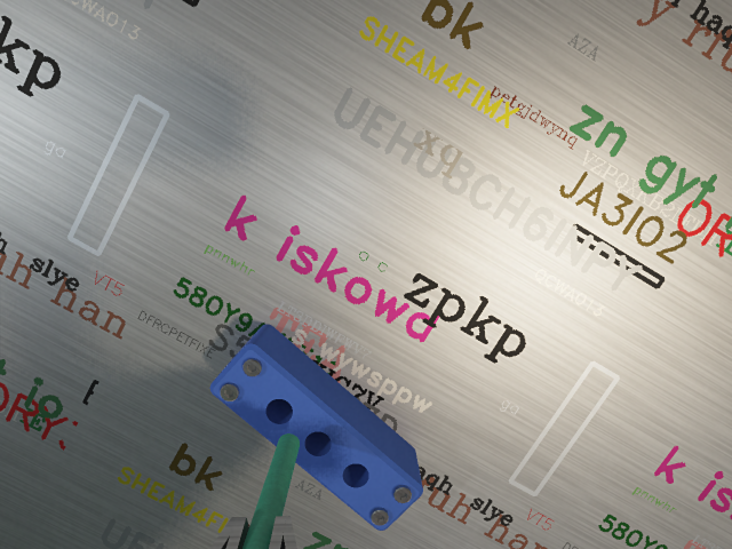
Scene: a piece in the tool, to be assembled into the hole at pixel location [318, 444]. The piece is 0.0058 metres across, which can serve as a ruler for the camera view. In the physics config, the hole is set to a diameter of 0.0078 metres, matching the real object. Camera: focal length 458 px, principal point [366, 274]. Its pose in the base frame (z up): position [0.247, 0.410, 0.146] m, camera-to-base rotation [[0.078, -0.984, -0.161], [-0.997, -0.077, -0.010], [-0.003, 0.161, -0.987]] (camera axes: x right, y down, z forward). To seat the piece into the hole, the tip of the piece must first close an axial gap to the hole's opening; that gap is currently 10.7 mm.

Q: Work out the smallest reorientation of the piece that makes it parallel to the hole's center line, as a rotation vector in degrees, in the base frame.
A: [0, 3, 0]

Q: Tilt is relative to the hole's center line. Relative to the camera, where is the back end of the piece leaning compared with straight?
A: Away from the camera

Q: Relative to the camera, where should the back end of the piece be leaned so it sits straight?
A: Toward the camera

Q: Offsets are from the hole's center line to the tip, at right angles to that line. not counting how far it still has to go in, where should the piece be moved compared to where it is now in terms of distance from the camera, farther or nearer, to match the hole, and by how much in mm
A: farther, 4.4 mm

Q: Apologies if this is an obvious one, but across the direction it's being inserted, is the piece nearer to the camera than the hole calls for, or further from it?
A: nearer

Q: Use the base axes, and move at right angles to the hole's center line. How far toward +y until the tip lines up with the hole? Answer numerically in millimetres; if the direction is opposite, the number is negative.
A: -6.9

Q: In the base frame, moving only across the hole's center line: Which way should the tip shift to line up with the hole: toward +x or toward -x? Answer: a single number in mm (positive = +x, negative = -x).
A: -5.7

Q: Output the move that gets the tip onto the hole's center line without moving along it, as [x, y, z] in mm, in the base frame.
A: [-5.7, -6.9, 0.0]
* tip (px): [289, 443]
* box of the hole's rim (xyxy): [304, 431, 331, 456]
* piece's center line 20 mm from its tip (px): [274, 494]
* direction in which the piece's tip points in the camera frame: [0.00, -0.21, 0.98]
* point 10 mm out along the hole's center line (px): [314, 463]
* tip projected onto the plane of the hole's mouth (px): [295, 423]
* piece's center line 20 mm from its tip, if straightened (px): [273, 490]
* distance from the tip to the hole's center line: 9.0 mm
